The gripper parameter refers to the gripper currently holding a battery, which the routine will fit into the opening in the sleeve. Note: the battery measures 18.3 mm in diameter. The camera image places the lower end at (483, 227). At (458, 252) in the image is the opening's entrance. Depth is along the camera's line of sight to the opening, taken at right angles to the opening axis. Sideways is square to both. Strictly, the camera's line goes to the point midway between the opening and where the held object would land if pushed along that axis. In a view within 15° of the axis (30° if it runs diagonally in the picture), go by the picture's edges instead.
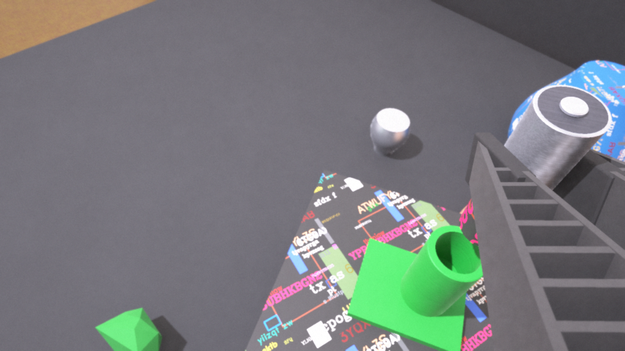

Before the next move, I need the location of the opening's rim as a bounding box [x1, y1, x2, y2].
[435, 231, 481, 274]

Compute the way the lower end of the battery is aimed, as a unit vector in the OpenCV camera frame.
[0.02, 0.57, 0.82]

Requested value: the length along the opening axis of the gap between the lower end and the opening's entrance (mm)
16.8

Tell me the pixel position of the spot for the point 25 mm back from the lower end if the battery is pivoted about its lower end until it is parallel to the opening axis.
(514, 190)

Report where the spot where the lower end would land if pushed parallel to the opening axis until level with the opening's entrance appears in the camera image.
(466, 246)

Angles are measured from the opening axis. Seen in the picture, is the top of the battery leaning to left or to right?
left

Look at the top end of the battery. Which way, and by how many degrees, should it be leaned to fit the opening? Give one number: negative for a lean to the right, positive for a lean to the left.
-2°

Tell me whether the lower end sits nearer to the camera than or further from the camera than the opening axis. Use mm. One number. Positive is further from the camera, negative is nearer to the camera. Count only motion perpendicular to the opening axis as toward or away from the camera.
4.7

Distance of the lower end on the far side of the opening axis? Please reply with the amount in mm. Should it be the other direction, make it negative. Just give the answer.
4.7

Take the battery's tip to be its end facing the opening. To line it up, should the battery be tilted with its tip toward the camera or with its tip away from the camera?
Tilt it 6° with its tip toward the camera.

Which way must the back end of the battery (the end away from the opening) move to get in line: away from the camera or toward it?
Away from the camera
